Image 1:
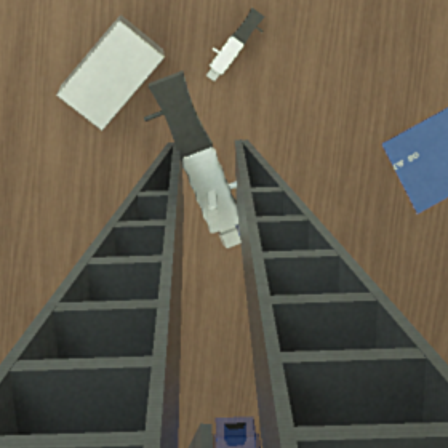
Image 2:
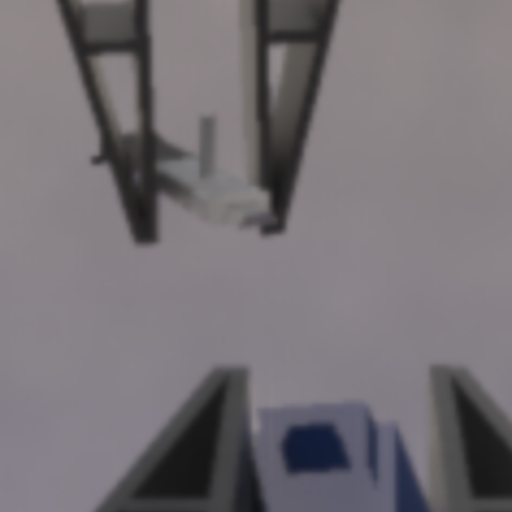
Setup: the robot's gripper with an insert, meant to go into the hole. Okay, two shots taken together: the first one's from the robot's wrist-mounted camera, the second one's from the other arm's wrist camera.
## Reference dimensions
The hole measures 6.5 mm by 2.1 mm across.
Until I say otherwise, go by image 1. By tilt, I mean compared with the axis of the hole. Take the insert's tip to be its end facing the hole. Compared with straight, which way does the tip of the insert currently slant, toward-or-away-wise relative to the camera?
Toward the camera

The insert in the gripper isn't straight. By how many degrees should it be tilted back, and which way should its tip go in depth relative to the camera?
3.2°, tip away from the camera

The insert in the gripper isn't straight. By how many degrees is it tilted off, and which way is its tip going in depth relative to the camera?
3.2°, tip toward the camera

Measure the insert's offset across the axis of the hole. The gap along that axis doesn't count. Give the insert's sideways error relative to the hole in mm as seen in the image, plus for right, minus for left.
+1.3 mm

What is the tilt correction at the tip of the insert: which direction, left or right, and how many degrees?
Left, 19.1°

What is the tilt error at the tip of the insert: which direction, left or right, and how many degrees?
Right, 19.1°

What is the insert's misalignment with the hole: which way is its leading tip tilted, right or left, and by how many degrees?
Right, 19.1 degrees
